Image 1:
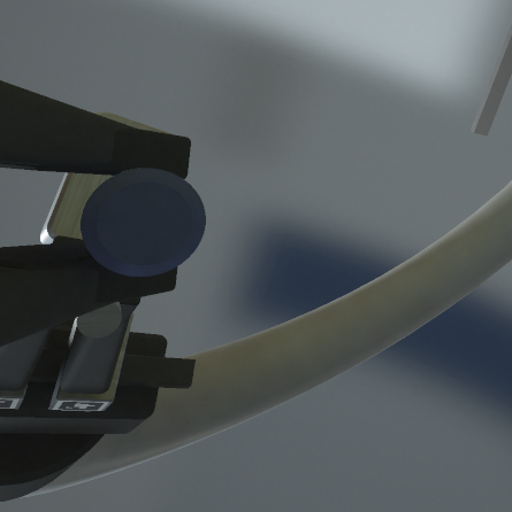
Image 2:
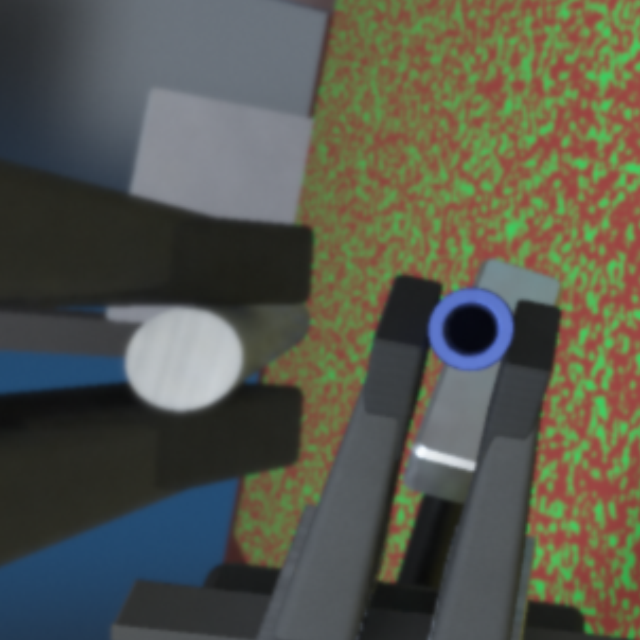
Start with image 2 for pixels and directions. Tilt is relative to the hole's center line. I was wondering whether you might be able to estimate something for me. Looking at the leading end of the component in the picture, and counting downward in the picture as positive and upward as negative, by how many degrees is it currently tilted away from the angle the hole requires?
-3.1°
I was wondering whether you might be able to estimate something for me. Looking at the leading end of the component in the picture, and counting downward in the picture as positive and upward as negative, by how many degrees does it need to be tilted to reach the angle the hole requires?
+3.1°
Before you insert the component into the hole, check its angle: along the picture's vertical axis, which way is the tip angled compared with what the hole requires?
Up
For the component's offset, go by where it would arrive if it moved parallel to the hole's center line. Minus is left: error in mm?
-24 mm
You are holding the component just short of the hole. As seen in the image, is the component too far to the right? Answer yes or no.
No
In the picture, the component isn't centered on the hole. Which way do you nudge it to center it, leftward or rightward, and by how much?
Rightward, 24 mm
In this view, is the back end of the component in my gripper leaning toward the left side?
No
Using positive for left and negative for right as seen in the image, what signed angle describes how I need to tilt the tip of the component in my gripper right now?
-3.6°
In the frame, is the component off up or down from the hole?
up
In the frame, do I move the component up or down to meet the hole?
down
